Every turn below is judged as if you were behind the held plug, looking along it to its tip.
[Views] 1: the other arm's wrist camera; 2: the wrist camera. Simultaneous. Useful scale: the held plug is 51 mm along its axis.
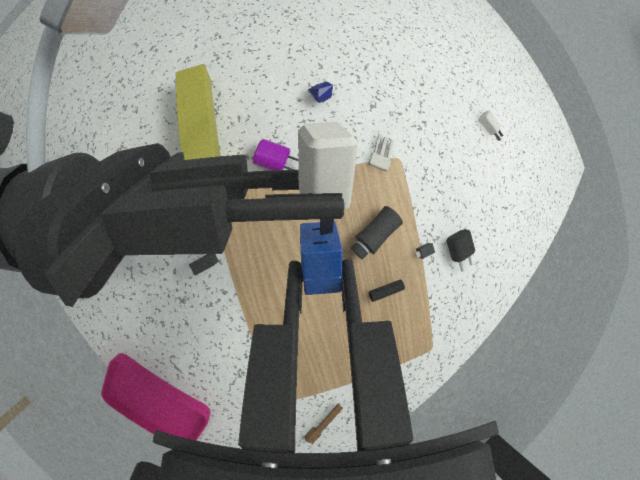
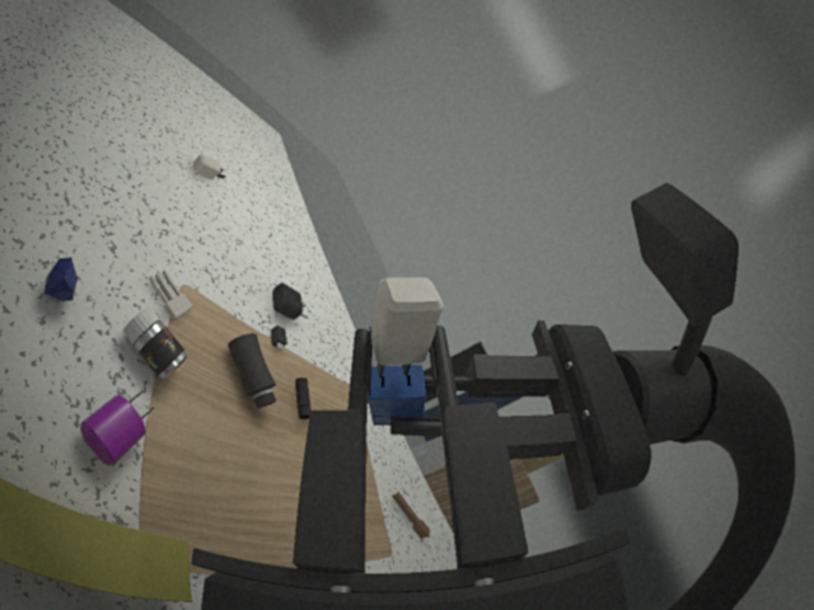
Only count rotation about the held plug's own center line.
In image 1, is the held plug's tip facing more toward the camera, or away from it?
Away
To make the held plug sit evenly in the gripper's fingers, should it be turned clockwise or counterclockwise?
Clockwise
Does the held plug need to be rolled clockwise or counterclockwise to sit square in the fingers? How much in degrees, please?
12° clockwise
